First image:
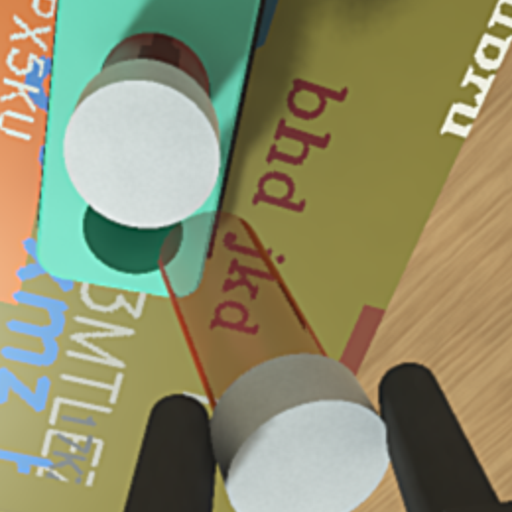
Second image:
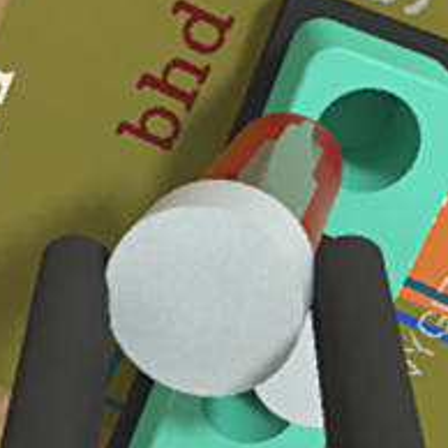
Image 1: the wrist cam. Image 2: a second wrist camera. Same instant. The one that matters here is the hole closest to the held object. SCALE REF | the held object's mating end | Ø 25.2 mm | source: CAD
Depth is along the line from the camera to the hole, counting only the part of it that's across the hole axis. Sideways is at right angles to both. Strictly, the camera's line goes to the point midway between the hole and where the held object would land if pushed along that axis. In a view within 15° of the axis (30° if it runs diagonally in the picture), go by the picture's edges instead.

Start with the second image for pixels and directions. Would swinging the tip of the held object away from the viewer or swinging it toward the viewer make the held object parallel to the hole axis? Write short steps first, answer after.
Tip at x=285, y=168
50 mm back along its center line: x=240, y=241
If it were straight, that would be at x=304, y=260
The difference has a component of 34.8 px toward the viewer
At about 5.35 px/mm, that's 34.8 / 5.35 = 6.5 mm
Its rear end leans asin(6.5 / 50) = 7° that way, so its tip points away from the viewer
Answer: Toward

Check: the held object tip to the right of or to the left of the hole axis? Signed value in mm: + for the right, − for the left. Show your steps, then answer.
Tip at x=285, y=168, hole at x=366, y=141
Gap along the axis ≈ 20.0 mm
Pushed straight in, it lands at x=280, y=140
Its miss has a component of 81.3 px to the left
Scale that way ≈ 4.29 px/mm
Offset = 81.3 / 4.29 = 19.0 mm
Answer: -19.0

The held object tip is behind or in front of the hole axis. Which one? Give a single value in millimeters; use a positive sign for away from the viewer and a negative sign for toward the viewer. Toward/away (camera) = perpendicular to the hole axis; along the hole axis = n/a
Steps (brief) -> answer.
The second image: tip at x=285, y=168, hole at x=366, y=141
The first image: tip at x=209, y=256, hole at x=133, y=230
Let g be the gap along the axis, d the offset away from the second image's camera, and s the offset to the right in the second image
s ≈ -18.9 mm
In the second image it looks -2.3 mm out along the axis: 0.32 g + 0.94 d + 0.11 s = -2.3
In the first image it looks 2.5 mm out along the axis: 0.45 g - 0.67 d + 0.59 s = 2.5
Solving: g = 19.9 mm, d = -7.0 mm
Answer: -7.0

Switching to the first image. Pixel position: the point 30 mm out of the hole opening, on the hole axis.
x=123, y=287

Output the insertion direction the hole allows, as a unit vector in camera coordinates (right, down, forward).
[-0.09, -0.57, 0.81]

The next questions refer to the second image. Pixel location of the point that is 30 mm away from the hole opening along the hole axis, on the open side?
x=386, y=183

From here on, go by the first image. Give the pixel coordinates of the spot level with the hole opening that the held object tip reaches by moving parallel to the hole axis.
x=210, y=221

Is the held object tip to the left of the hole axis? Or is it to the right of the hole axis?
Right

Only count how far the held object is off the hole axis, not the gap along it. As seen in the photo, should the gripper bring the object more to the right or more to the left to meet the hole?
It should bring it more to the left.
